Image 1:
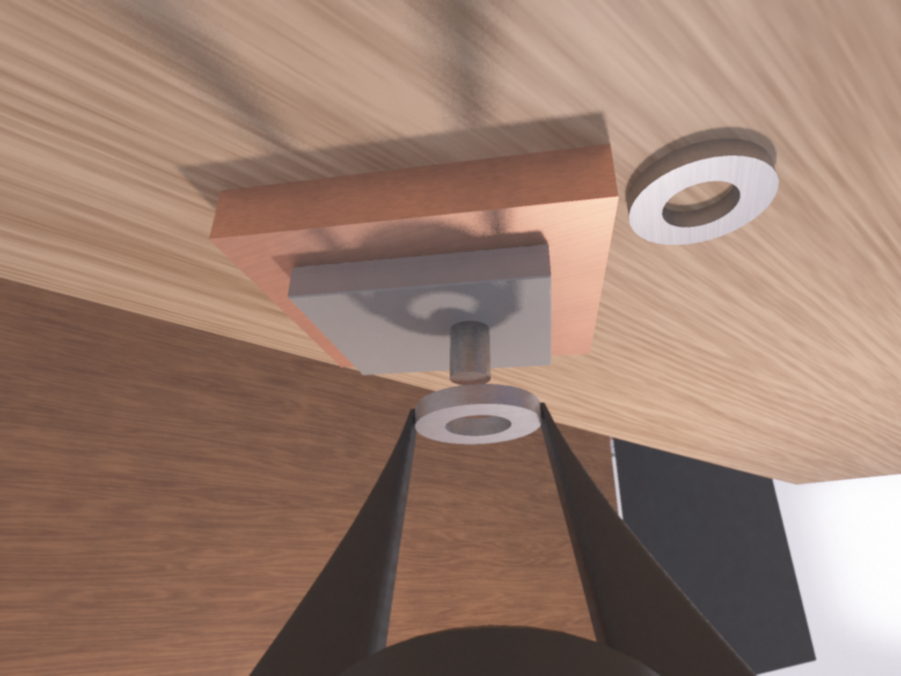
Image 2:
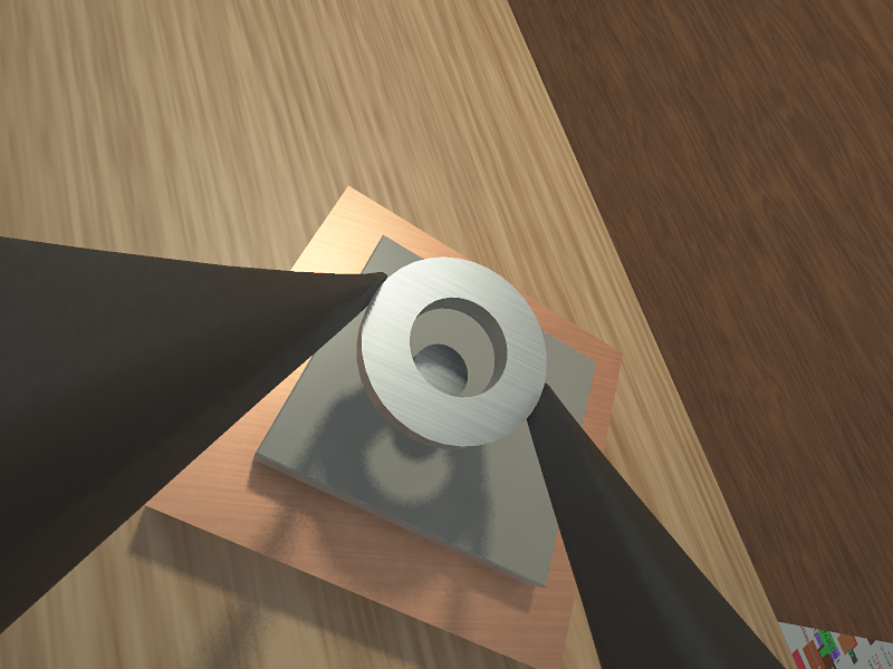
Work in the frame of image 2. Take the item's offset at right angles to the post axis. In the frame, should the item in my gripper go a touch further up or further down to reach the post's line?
down
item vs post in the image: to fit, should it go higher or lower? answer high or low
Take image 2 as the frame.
low
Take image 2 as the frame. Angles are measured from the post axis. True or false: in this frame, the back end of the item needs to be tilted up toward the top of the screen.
True
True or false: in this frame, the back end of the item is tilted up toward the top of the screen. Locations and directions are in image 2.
False
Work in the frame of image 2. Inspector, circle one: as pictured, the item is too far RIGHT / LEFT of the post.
Left
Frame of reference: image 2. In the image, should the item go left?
No
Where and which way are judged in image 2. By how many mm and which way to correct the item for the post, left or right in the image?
2.6 mm right
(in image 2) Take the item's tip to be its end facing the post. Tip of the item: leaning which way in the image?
Right
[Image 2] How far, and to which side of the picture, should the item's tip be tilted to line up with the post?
4° to the left
